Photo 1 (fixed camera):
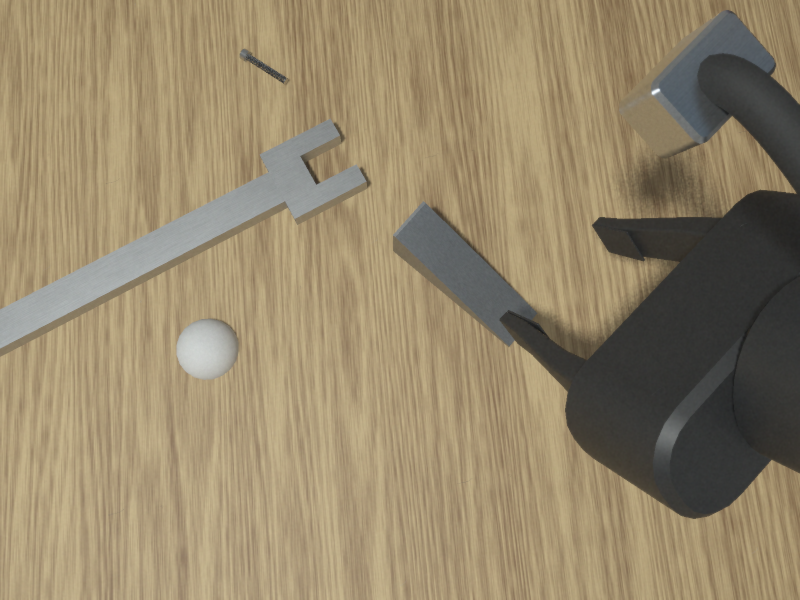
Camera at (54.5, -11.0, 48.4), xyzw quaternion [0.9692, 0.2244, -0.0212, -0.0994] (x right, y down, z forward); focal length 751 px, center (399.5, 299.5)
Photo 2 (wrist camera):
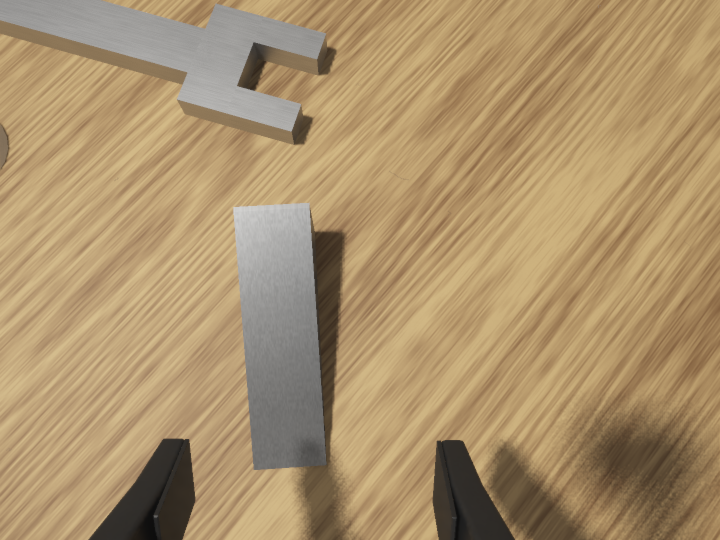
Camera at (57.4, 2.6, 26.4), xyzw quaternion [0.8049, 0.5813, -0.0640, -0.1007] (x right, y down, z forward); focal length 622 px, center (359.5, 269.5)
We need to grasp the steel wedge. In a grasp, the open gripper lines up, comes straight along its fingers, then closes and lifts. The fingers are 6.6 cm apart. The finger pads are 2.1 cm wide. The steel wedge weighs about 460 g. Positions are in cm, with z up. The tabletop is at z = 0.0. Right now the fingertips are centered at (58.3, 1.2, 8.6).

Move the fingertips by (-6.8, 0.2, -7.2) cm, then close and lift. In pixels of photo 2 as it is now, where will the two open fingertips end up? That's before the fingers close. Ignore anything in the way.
(197, 290) and (358, 291)

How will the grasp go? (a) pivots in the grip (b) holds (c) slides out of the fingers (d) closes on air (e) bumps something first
b

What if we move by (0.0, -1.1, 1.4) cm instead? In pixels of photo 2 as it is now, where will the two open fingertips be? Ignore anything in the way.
(137, 488) and (401, 490)

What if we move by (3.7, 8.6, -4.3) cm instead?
(499, 483) and (693, 484)
